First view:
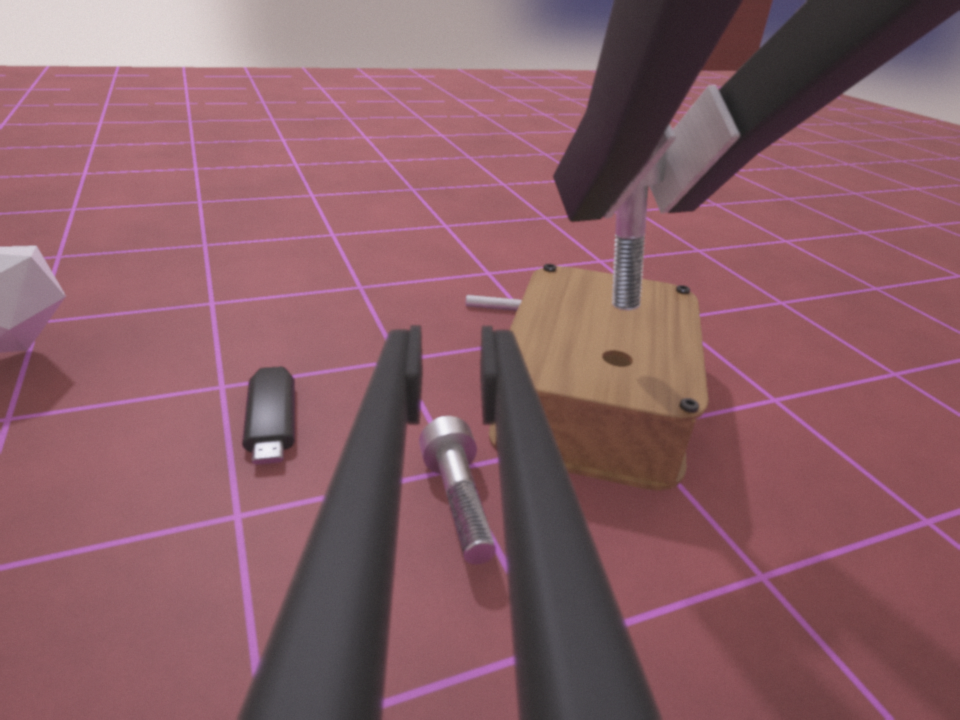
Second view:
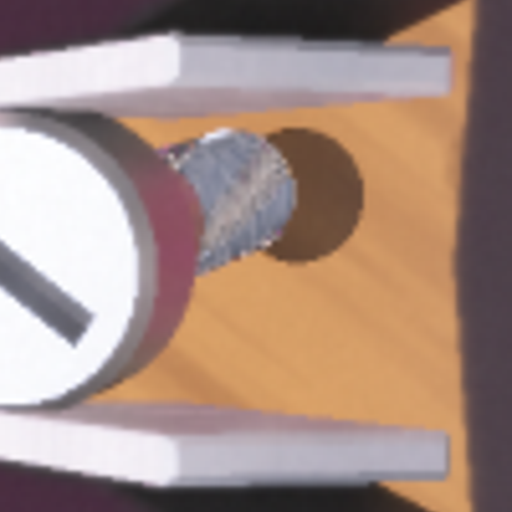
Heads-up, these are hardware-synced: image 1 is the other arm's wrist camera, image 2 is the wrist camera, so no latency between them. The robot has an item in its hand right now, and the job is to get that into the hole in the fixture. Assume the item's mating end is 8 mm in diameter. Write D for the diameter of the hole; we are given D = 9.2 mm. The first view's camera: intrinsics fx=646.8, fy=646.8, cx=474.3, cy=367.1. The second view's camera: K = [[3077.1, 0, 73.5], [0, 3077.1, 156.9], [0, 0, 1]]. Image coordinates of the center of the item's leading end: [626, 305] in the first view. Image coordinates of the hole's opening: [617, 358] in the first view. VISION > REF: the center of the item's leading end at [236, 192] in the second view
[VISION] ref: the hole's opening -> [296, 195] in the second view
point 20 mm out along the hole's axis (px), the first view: [631, 297]
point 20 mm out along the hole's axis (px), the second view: [248, 189]
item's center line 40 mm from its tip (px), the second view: [24, 260]
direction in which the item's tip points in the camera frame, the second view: [0.31, -0.07, 0.95]
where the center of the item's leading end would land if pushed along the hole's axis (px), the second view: [278, 197]
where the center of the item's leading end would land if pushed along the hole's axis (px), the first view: [614, 356]
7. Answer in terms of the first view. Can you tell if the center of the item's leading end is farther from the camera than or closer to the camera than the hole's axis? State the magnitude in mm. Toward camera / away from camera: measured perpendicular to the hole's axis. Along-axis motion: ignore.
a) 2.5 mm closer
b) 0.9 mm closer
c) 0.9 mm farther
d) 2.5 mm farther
c
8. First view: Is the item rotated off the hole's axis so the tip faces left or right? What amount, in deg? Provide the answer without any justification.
right, 8.3°
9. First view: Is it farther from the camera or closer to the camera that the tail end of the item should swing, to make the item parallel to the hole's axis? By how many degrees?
closer, 0.7°
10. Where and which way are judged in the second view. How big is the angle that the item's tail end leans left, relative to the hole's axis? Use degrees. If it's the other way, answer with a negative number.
5.8
